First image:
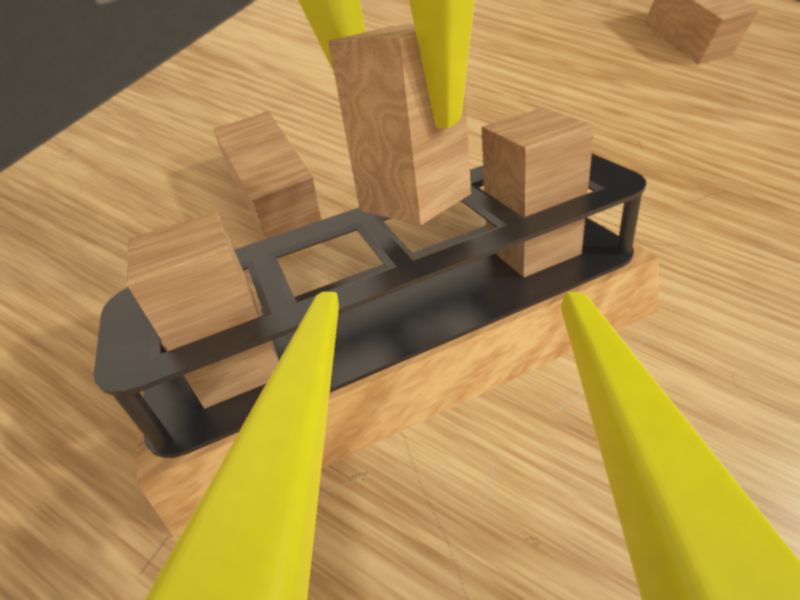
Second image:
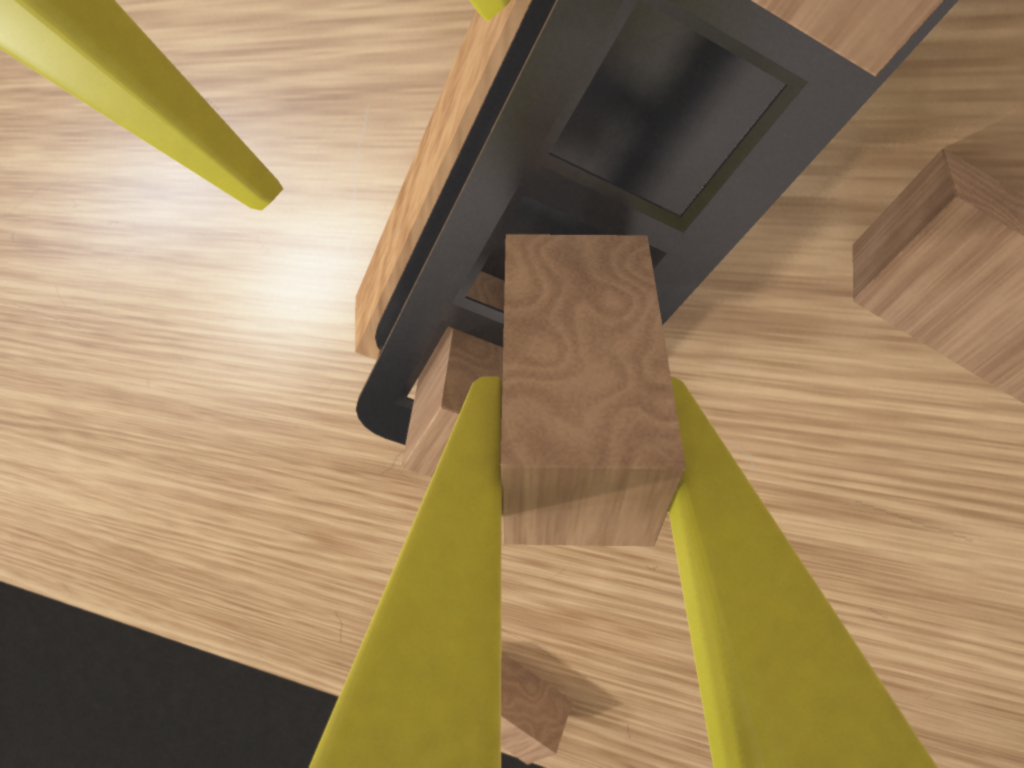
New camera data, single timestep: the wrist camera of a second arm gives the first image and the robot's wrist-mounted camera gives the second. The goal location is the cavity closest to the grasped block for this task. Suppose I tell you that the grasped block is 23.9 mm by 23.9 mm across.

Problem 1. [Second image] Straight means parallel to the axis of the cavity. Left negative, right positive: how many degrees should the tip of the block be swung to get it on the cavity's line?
2°
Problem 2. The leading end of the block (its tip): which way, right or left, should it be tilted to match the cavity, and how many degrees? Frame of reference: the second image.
Right, 2°
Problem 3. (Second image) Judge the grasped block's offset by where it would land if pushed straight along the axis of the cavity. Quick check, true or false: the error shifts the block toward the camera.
True
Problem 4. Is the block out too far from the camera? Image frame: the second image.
No
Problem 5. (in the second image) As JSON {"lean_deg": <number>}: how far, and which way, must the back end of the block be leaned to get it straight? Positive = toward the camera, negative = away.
{"lean_deg": 5}
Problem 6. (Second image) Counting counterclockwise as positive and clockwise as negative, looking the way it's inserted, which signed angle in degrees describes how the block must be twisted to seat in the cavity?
-26°
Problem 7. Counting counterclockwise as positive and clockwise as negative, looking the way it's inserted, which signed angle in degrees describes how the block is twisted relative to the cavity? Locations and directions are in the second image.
26°
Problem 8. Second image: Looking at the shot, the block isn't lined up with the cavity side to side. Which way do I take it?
Left
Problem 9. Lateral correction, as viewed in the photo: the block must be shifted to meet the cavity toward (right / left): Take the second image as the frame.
Left
